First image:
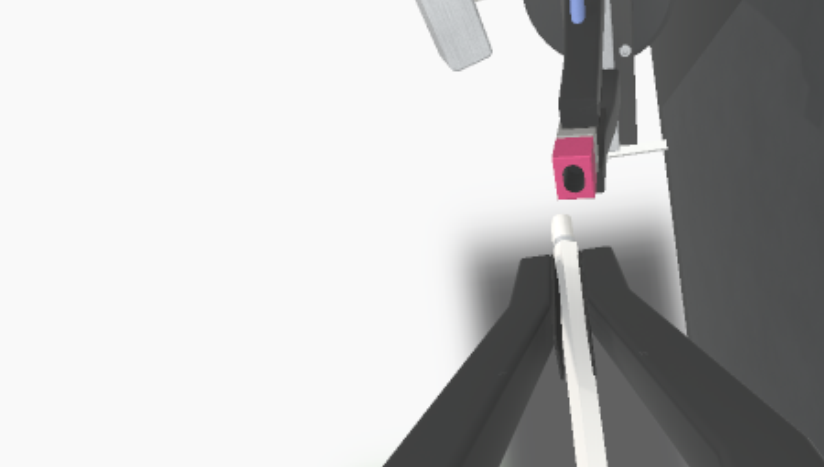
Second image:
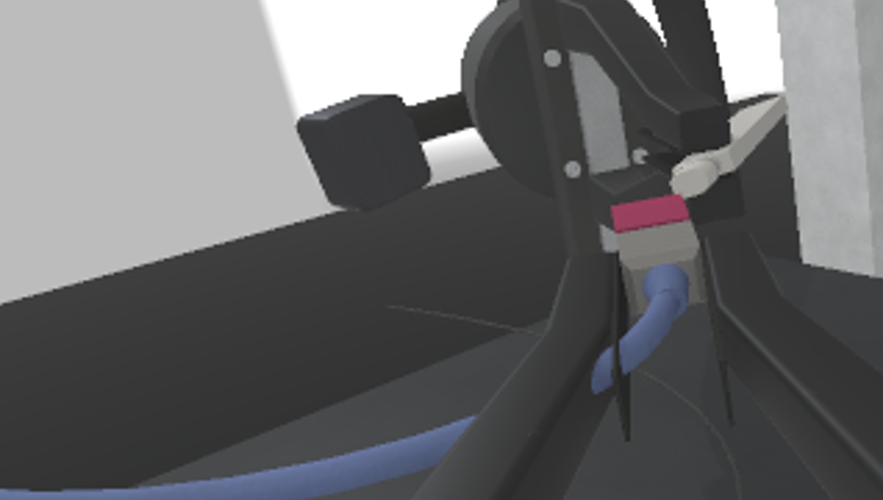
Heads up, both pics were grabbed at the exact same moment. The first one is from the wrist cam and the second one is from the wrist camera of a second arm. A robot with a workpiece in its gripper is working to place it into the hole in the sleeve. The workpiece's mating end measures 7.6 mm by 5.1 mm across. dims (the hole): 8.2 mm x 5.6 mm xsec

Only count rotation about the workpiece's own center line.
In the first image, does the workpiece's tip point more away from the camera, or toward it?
Away

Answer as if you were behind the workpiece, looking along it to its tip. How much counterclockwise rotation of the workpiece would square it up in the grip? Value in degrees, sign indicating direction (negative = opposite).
14
